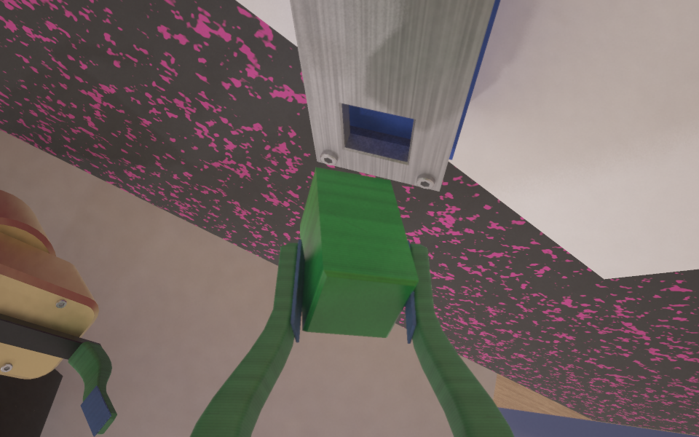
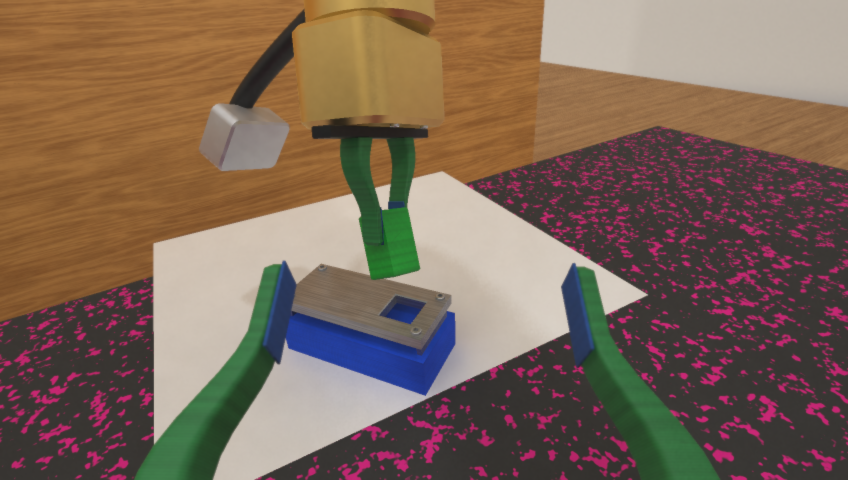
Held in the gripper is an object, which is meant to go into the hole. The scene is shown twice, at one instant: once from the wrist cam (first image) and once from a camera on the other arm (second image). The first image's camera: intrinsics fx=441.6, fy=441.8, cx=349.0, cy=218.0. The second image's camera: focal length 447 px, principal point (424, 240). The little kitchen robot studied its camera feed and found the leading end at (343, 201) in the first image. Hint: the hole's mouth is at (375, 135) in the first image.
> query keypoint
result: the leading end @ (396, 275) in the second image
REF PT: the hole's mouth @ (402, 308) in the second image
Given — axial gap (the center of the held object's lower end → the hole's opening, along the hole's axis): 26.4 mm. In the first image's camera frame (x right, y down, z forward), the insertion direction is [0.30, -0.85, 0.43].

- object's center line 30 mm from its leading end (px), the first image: (354, 279)
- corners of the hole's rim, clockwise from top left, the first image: (341, 104), (413, 120), (406, 163), (344, 148)
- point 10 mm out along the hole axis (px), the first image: (367, 160)
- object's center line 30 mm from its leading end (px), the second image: (385, 226)
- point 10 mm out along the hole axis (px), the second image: (401, 295)
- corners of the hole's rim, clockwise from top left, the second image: (395, 294), (426, 302), (410, 323), (378, 314)
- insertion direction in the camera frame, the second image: [0.05, 0.86, 0.50]
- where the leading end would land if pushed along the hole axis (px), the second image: (399, 310)
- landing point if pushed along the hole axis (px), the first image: (368, 132)
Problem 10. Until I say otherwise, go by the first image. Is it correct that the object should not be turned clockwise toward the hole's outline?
Yes
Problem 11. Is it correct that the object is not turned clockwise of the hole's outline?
No
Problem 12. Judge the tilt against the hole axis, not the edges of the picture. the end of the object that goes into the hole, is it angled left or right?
left
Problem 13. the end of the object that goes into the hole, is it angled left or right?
left
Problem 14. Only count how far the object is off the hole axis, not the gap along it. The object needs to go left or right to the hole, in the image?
Right
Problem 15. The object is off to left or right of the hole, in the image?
Left
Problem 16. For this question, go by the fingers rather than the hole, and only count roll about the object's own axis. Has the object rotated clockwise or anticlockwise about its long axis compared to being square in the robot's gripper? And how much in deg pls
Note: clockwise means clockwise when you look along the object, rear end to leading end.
clockwise, 16 degrees
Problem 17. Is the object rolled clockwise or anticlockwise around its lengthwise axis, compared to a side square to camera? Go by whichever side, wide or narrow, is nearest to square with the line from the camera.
clockwise
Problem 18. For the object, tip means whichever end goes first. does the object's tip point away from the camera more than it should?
yes
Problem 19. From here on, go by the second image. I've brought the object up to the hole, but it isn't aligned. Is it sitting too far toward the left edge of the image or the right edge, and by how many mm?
The left edge, 2 mm
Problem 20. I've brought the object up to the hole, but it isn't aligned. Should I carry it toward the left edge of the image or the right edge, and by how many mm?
The right edge, 2 mm
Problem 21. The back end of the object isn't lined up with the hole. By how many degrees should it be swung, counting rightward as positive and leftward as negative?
+6°
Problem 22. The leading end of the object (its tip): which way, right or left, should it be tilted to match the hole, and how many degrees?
Left, 6°
